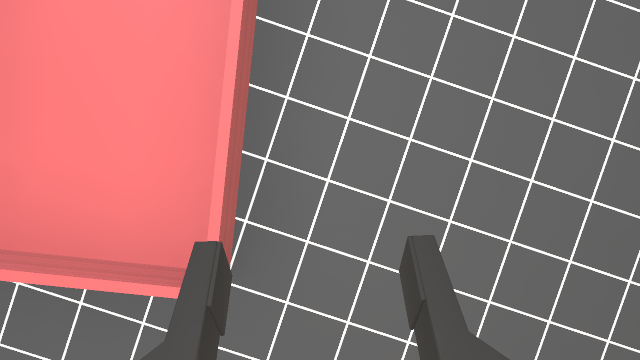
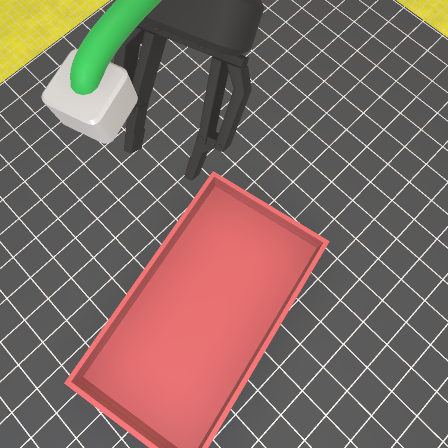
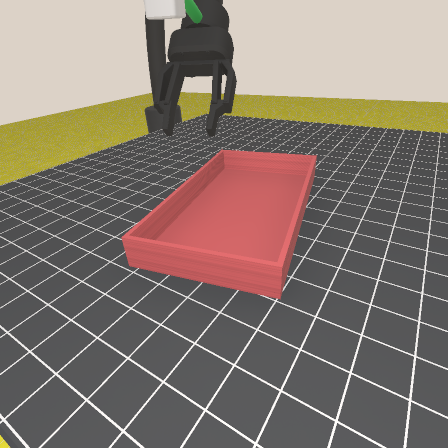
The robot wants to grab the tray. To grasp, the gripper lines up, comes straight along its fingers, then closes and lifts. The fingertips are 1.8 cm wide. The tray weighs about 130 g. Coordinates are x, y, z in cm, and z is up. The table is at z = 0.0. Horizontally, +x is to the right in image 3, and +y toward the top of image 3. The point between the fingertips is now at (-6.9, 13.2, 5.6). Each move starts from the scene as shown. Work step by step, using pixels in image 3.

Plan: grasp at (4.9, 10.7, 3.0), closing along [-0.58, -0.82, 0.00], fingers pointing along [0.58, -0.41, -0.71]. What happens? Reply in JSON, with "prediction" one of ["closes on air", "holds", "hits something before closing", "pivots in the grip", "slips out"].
Open fingertips: (275, 160) and (293, 148)
Their height above the table: 3.0 cm
Way in: clear.
The fingers overlap it by 0.7 cm from their tips.
Width at the pads: 0.6 cm
Once gripped, the pads press on it about 20° from head-on.
Weight: about 130 g
Center of mass: (241, 205)
That's more twist than the pads can resist.
Answer: {"prediction": "pivots in the grip"}

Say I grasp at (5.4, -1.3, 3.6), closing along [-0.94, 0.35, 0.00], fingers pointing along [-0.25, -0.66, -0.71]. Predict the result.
Open fingertips: (285, 188) and (344, 194)
Their height above the table: 3.6 cm
Way in: clear.
Between the pads: nothing. They close 0.3 cm to the side of it.
Answer: The fingers miss it, and close on air.

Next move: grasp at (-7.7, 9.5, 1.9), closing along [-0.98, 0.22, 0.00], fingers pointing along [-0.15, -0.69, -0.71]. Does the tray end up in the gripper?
Open fingertips: (163, 171) and (201, 172)
Their height above the table: 1.9 cm
Way in: a finger hits the tray at (211, 158).
Answer: No.

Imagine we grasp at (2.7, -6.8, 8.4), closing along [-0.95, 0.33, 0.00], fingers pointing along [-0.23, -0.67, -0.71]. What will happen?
Open fingertips: (262, 159) and (342, 164)
Their height above the table: 8.4 cm
Way in: clear.
Between the pads: nothing. They close 7.0 cm to the side of it.
Answer: The fingers miss it, and close on air.

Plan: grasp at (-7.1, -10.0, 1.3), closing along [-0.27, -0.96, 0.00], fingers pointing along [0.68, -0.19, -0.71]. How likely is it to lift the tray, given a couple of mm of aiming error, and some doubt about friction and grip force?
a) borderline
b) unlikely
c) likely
Open fingertips: (138, 313) and (172, 262)
Their height above the table: 1.3 cm
Way in: a finger hits the tray at (141, 238).
Answer: b
